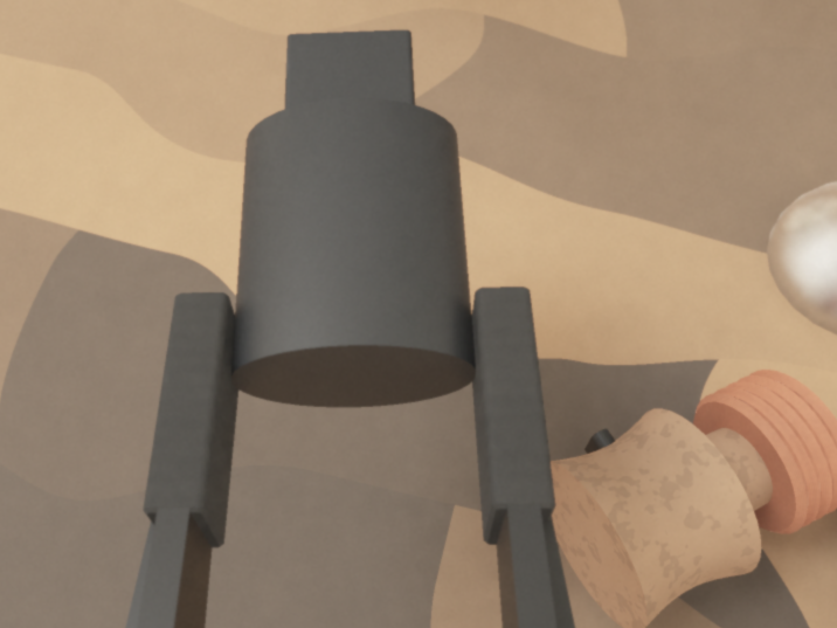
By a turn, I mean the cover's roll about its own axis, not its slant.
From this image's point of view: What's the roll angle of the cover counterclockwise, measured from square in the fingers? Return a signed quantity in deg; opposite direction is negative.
0.0
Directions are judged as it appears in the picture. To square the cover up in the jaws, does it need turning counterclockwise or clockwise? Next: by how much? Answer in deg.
0.0 deg
